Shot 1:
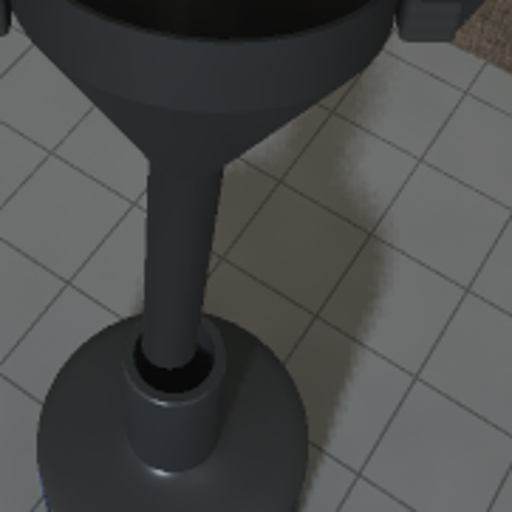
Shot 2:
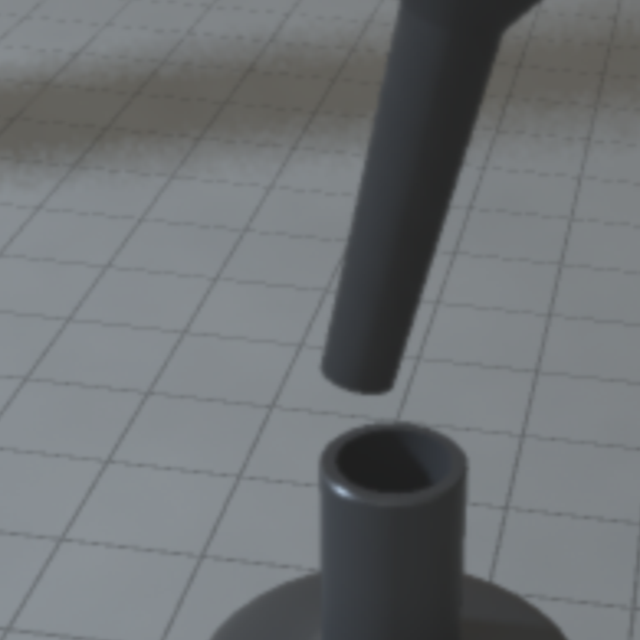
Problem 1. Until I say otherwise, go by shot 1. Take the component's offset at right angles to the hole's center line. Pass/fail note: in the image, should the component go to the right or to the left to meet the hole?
To the right
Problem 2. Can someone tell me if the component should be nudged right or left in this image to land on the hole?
It should be nudged right.
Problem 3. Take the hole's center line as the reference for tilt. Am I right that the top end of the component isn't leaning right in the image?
No
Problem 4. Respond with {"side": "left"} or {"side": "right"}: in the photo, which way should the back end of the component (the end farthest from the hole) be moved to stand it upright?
{"side": "left"}
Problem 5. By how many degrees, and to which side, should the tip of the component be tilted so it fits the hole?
3° to the right
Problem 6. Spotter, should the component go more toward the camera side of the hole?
No
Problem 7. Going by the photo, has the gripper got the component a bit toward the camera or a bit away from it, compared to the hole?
A bit toward the camera, 4.4 mm.
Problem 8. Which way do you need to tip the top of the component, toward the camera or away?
toward
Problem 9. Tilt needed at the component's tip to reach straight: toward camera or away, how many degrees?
Away, 13°
